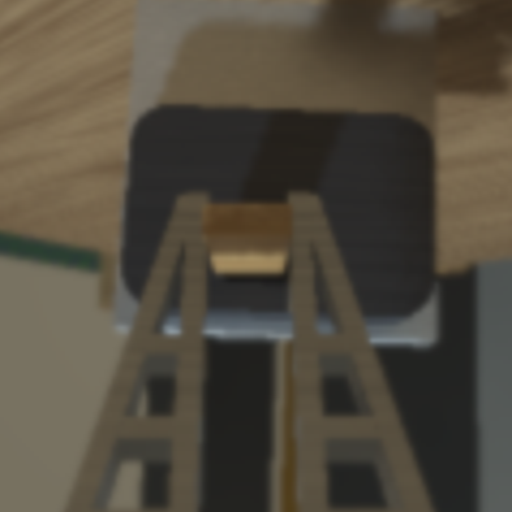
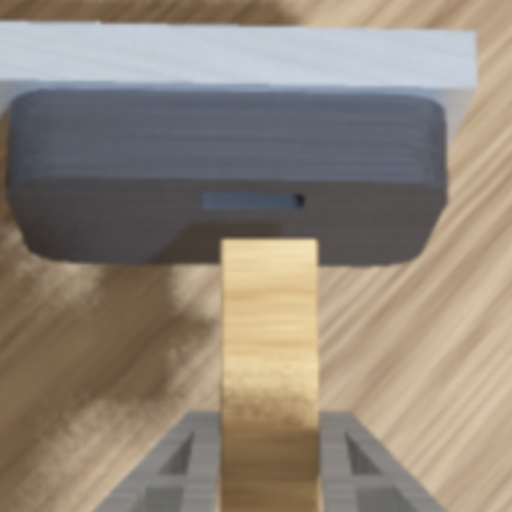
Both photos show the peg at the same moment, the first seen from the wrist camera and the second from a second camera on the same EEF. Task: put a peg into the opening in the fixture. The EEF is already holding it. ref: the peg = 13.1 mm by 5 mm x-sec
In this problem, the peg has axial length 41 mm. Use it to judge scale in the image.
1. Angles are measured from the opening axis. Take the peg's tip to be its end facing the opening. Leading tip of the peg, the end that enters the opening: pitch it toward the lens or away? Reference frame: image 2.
Toward the lens

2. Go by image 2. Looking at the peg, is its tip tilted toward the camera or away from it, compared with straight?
away

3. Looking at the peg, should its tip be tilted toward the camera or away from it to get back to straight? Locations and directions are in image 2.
toward

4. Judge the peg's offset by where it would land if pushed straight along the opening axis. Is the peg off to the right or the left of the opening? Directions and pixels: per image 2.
It's off to the right.
